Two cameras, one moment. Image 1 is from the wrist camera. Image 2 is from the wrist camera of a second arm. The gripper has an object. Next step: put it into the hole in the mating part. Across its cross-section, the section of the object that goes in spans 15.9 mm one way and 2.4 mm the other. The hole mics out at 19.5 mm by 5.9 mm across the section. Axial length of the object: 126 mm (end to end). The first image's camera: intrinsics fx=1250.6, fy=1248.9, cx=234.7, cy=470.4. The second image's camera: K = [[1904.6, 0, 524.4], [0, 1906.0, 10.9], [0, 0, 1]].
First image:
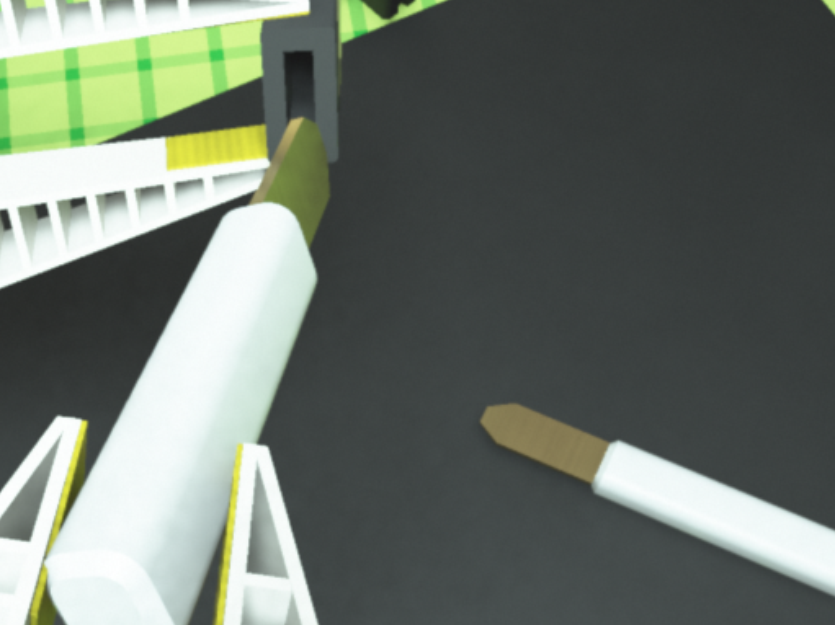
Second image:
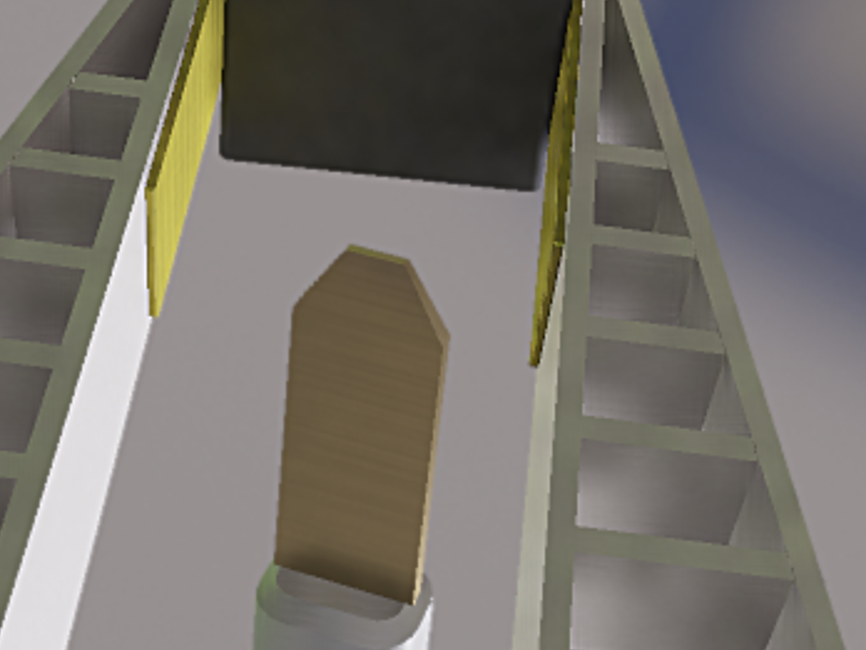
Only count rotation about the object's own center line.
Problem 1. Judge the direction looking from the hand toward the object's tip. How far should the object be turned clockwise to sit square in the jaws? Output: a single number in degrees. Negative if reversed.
27

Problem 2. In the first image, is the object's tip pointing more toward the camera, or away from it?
Away

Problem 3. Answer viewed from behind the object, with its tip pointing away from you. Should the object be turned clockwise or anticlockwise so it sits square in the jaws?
Clockwise
